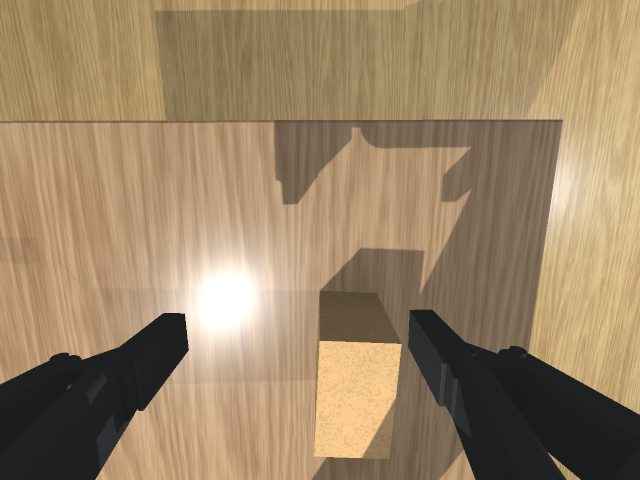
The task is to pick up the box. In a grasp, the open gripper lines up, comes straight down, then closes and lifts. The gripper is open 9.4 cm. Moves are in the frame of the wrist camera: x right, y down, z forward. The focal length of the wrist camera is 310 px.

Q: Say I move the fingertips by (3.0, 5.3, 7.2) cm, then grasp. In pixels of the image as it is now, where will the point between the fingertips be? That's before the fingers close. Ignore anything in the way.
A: (350, 379)

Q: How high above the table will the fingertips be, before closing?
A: 4.8 cm

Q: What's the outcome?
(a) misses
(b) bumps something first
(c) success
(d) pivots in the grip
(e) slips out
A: c

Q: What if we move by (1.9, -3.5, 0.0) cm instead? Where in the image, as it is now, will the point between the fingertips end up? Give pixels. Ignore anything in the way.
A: (343, 246)

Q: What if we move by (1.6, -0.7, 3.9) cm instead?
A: (332, 296)
